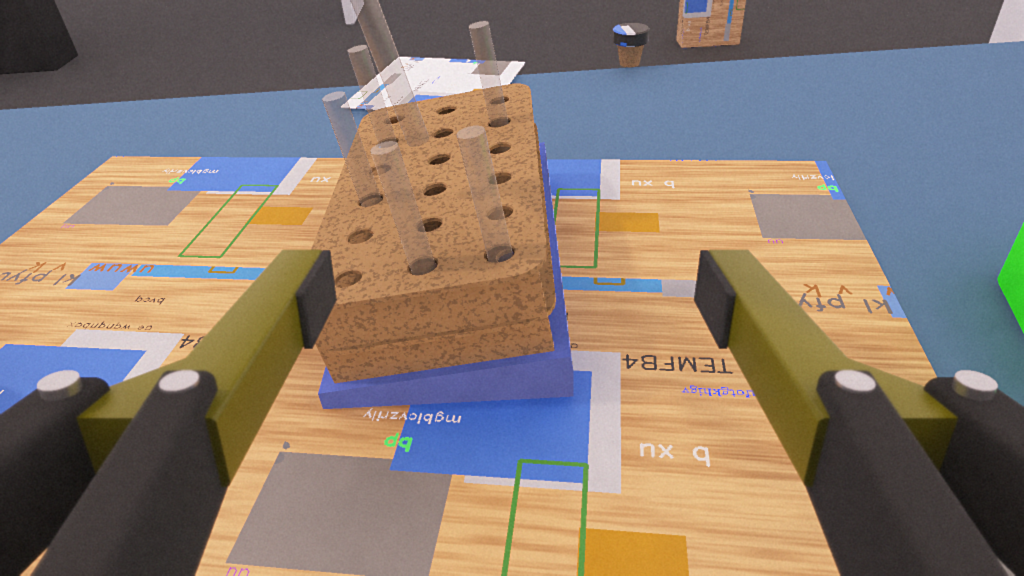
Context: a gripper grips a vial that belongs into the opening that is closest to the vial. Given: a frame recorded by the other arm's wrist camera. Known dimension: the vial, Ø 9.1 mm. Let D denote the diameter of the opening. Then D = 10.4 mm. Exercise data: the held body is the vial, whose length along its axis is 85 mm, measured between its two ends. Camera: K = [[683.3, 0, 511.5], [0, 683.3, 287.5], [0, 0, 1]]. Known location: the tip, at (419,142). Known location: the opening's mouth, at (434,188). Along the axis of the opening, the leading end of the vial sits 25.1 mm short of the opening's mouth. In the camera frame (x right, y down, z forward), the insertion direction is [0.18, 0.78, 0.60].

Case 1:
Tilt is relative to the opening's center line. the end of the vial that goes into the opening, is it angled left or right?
right
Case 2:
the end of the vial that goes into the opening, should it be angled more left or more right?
left
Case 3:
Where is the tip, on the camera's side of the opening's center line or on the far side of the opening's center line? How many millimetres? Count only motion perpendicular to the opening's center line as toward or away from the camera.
7 mm to the camera's side
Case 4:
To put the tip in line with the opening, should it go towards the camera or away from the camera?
Away
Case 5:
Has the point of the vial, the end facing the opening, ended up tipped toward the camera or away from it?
Toward the camera
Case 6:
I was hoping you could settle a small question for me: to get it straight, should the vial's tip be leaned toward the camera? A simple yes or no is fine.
No
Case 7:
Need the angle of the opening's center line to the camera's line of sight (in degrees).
62.8
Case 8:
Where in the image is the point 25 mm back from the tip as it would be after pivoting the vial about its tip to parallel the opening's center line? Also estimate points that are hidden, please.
(401,81)
